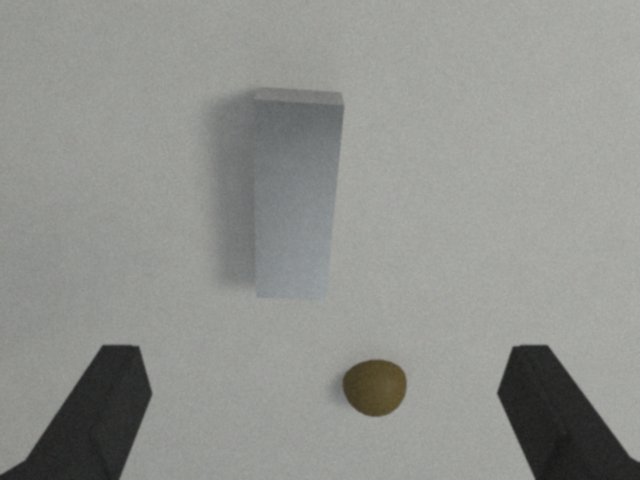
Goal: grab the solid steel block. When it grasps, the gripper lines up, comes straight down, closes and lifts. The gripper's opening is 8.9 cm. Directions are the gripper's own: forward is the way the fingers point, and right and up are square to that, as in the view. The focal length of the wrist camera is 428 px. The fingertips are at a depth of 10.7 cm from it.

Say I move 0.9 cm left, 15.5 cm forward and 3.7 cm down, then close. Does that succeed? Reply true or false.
true
